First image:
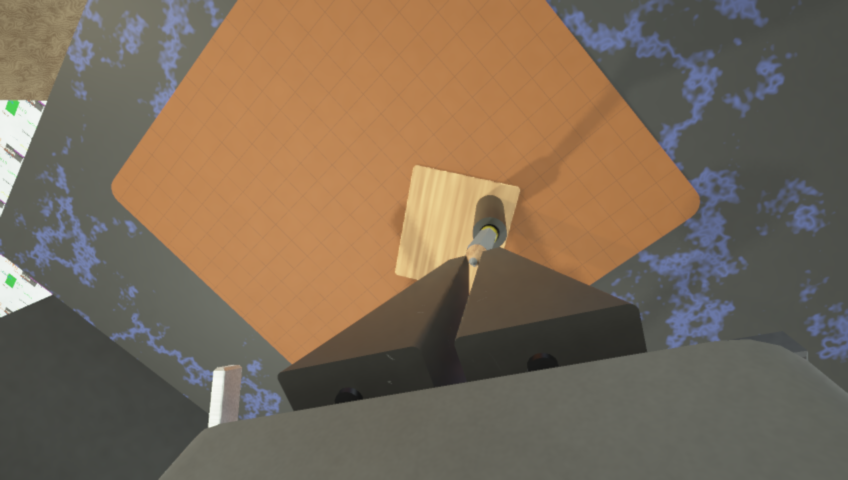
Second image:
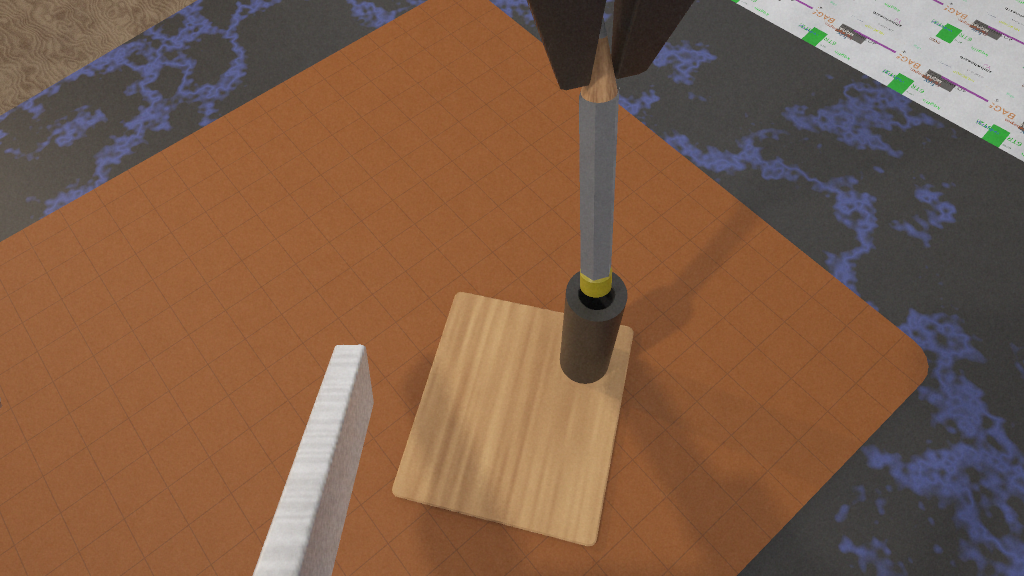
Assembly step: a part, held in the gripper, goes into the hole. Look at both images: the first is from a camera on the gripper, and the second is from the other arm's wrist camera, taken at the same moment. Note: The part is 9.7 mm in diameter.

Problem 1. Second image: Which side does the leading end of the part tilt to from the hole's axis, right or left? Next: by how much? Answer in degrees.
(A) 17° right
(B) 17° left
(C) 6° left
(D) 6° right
D
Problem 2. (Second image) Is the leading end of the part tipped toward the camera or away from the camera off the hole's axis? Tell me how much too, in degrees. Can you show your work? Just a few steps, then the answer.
If it were straight, the part would be seen about 29° from end-on
It's seen about 40° from end-on
Its back end leans 40 - 29 = 11° away from the camera, so its leading end points toward the camera
Final answer: 11° toward
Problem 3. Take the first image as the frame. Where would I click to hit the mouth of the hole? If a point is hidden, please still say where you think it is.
[489, 233]
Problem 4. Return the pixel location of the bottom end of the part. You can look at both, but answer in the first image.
[488, 234]
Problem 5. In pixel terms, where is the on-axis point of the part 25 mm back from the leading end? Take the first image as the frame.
[485, 240]
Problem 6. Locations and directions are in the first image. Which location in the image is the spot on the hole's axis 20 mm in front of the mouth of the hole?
[489, 245]
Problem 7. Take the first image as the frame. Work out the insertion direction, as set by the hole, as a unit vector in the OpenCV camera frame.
[0.16, -0.32, 0.93]
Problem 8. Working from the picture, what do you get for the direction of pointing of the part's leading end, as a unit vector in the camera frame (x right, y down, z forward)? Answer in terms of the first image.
[0.22, -0.13, 0.97]
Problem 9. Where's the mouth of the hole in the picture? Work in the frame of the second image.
[596, 293]
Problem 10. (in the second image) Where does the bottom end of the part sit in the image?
[595, 287]
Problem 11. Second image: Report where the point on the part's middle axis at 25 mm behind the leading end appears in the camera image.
[596, 230]
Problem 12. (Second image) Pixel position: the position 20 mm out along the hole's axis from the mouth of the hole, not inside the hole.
[602, 261]
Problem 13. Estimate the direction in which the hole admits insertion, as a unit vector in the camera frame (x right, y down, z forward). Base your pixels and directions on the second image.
[0.03, 0.46, 0.89]
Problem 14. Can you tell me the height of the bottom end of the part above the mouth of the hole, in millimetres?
3.4
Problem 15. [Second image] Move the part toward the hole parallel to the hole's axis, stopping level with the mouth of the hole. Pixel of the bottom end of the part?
[594, 292]
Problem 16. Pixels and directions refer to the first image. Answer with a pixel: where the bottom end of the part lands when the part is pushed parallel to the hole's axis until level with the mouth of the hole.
[488, 232]
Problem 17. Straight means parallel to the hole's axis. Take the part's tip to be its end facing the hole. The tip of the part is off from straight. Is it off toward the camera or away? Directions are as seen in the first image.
away
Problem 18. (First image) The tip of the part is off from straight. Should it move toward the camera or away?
toward
